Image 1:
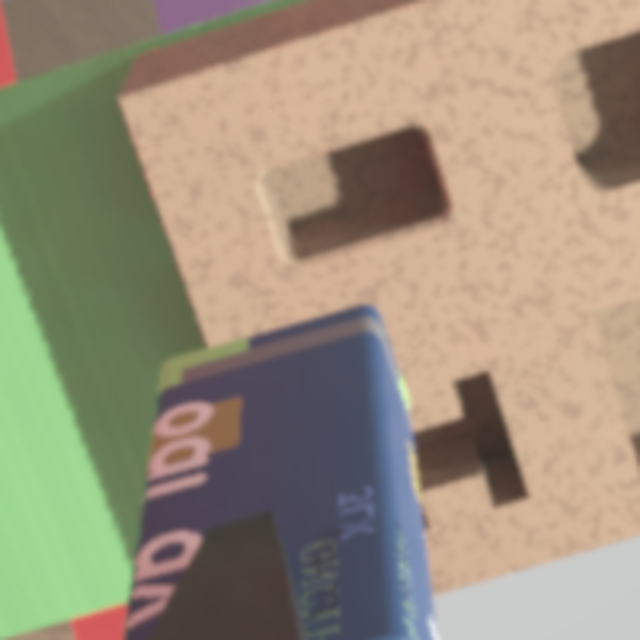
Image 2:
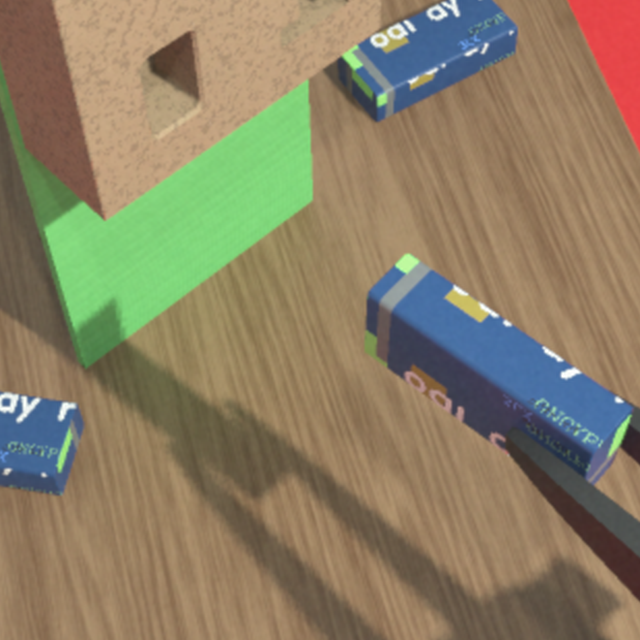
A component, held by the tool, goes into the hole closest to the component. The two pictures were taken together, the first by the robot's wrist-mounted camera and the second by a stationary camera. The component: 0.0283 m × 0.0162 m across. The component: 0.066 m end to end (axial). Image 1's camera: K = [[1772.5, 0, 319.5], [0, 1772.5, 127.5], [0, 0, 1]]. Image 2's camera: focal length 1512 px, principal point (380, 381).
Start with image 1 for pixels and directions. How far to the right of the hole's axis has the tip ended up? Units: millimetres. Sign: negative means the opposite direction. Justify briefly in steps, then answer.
Tip at (285, 385), hole at (354, 196)
Gap along the axis ≈ 82.9 mm
Pushed straight in, it lands at (294, 198)
Its miss has a component of 59.6 px to the left
Scale that way ≈ 5.88 px/mm
Offset = 59.6 / 5.88 = 10.1 mm
Answer: -10.1
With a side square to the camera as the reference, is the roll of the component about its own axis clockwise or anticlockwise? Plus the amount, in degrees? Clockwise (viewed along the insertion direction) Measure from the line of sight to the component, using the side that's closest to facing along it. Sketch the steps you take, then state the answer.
Across its tip, its midline runs from (177, 416) to (393, 355)
Square to the camera, that would run from (171, 385) to (398, 386)
So it's rolled about 18° anticlockwise
Answer: 18 deg anticlockwise
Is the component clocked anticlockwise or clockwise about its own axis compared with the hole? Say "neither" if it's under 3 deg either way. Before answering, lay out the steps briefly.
Across its tip, its midline runs from (177, 416) to (393, 355)
Matched to the hole, that would run from (178, 417) to (393, 353)
So it's rolled about 1° clockwise
Answer: neither
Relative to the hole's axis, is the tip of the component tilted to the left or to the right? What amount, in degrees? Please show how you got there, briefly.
Tip at (285, 385)
30 mm back along its center line: (284, 520)
If it were straight, that would be at (280, 492)
The difference has a component of 3.7 px to the right
At about 9.2 px/mm, that's 3.7 / 9.2 = 0.4 mm
Its tail end leans asin(0.4 / 30) = 1° that way, so its tip points to the left
Answer: 1 deg left
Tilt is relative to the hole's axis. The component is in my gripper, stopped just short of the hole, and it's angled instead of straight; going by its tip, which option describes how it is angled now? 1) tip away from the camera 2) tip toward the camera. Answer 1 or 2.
2
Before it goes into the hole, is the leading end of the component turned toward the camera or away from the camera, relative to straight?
toward
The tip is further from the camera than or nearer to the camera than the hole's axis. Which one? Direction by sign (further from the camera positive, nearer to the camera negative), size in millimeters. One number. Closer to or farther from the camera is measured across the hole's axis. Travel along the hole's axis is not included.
0.3
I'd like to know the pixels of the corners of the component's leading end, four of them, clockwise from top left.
(156, 361), (375, 299), (412, 409), (198, 469)
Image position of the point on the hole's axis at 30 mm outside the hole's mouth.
(357, 250)
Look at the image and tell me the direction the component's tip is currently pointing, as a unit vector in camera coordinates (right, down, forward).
[-0.01, -0.35, 0.94]
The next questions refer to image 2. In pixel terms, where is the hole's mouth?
(173, 86)
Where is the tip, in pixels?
(385, 303)
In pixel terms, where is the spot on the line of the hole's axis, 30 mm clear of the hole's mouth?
(249, 151)
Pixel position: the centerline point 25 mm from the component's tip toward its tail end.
(465, 359)
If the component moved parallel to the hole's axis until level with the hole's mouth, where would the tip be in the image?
(169, 116)
